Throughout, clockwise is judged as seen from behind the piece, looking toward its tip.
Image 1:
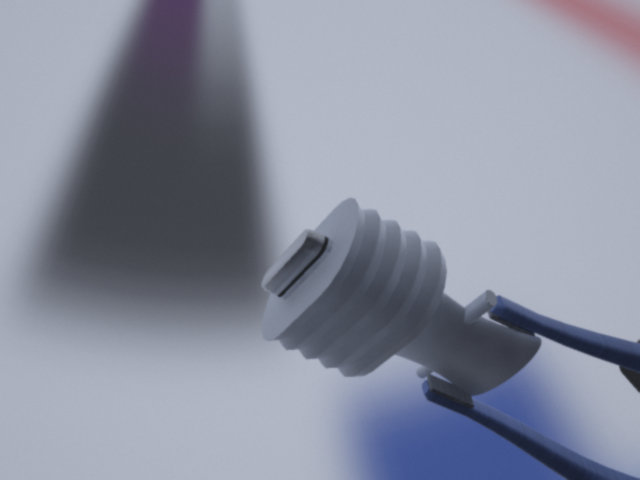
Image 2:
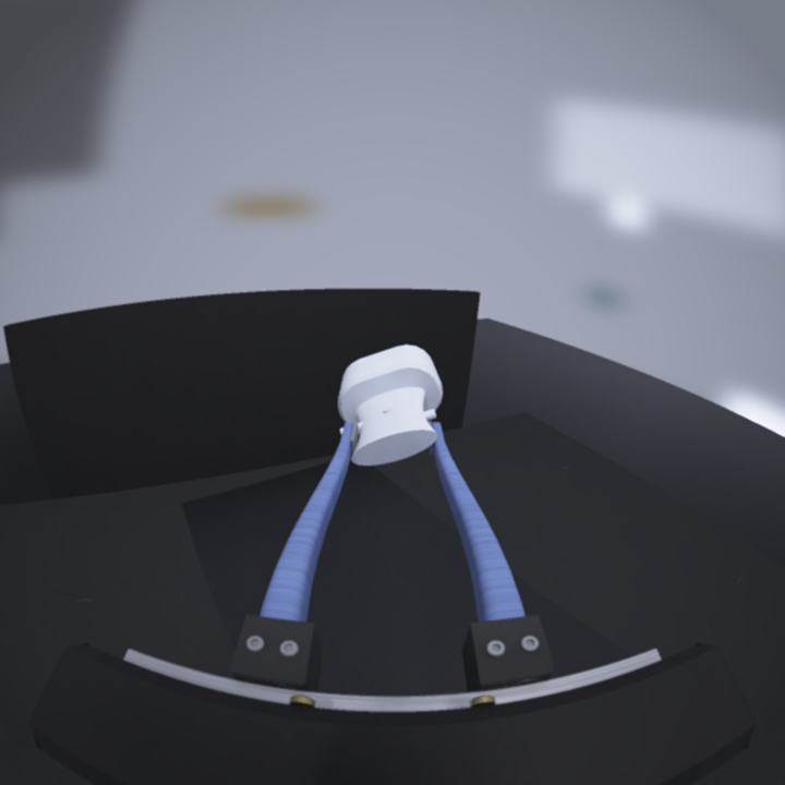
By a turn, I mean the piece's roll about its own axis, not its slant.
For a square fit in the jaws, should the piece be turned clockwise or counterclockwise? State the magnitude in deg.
Clockwise, 18.5°

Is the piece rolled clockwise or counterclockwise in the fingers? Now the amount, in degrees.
Counterclockwise, 18.5°
